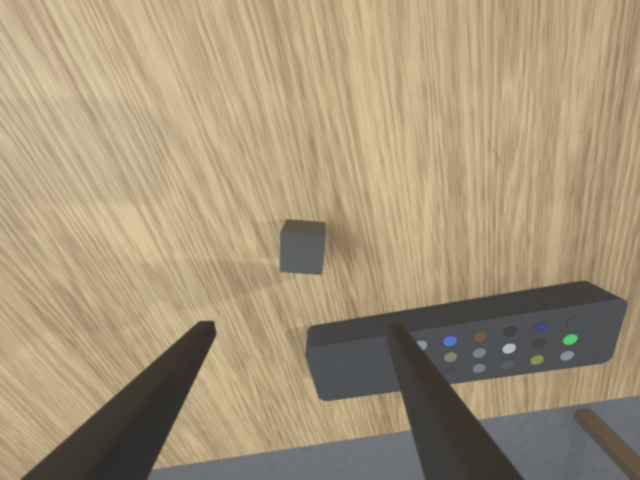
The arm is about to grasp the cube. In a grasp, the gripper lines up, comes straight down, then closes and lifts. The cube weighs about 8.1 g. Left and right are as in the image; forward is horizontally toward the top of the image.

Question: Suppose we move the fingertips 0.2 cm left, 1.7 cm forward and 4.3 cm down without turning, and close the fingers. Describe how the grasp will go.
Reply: It's held firmly, and lifts cleanly.

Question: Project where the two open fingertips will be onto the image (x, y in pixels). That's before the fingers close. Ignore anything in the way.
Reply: [243, 241] and [365, 242]

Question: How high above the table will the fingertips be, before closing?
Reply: 1.0 cm

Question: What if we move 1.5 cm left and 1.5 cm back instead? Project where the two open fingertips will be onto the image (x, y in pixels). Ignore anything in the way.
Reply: [183, 358] and [343, 361]

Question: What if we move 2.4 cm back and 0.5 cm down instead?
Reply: [229, 364] and [377, 366]

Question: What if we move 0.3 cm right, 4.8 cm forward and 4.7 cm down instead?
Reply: [248, 178] and [378, 179]

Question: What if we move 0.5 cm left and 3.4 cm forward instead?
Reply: [182, 239] and [381, 241]
